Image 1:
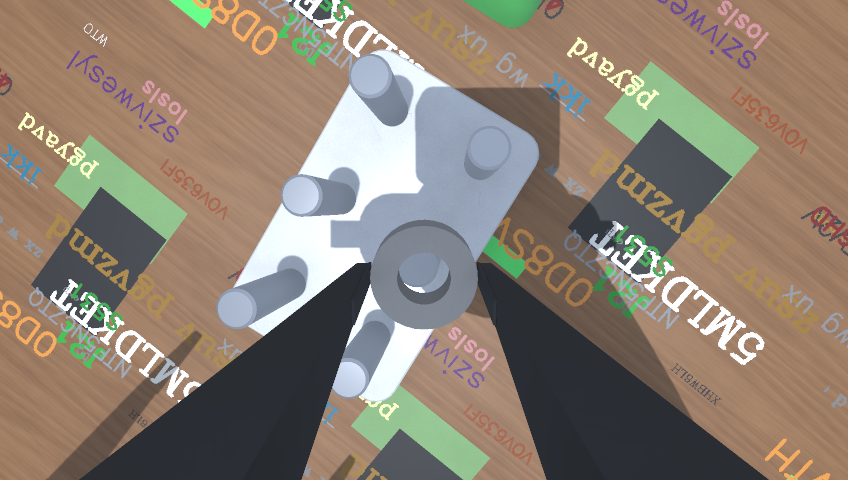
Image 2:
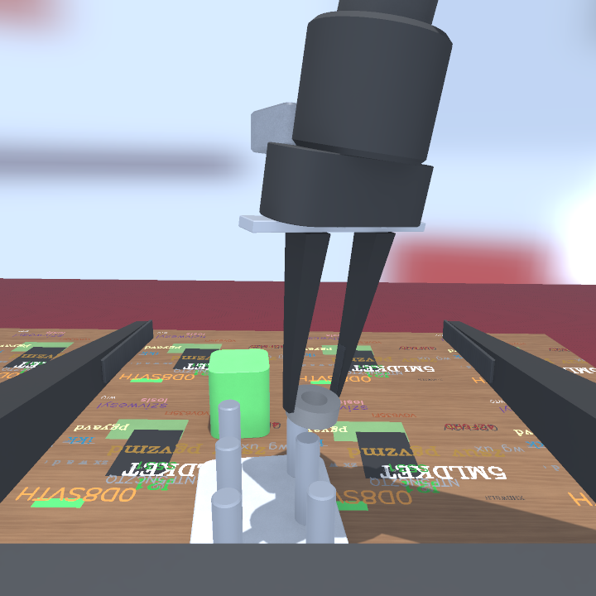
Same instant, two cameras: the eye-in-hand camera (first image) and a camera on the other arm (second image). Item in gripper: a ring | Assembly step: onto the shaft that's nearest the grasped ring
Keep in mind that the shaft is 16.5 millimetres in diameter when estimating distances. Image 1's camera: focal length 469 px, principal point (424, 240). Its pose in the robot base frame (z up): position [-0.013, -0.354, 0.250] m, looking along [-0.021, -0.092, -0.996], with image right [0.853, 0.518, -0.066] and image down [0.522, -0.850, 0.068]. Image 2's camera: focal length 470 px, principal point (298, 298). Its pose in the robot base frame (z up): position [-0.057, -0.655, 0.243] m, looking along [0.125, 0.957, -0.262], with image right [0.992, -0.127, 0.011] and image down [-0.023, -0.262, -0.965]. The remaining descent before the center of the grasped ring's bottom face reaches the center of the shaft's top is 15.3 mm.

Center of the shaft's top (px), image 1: (416, 266)
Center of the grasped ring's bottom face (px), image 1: (423, 268)
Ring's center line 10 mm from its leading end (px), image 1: (423, 276)
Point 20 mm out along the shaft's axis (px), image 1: (411, 273)
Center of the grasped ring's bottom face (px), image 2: (311, 414)
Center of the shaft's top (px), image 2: (307, 437)
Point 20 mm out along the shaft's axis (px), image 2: (308, 410)
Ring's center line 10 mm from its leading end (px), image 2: (313, 401)
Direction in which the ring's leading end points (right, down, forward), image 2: [-0.15, 0.93, 0.32]
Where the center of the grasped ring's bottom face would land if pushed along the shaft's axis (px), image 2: (311, 434)
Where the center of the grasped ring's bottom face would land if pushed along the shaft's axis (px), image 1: (426, 263)
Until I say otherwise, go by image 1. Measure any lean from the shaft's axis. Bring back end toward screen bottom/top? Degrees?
Toward screen top, 8°
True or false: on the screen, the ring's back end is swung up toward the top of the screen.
False
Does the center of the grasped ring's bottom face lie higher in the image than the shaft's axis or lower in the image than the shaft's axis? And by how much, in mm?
Higher, 1.2 mm
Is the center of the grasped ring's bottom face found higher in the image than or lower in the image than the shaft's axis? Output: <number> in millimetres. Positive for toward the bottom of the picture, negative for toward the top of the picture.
-1.2
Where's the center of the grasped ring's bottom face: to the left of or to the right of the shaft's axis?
Right
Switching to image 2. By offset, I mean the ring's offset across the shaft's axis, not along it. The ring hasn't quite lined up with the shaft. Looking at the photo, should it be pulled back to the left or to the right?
It should be pulled back to the left.
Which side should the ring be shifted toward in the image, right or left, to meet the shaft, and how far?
Left, 2.1 mm
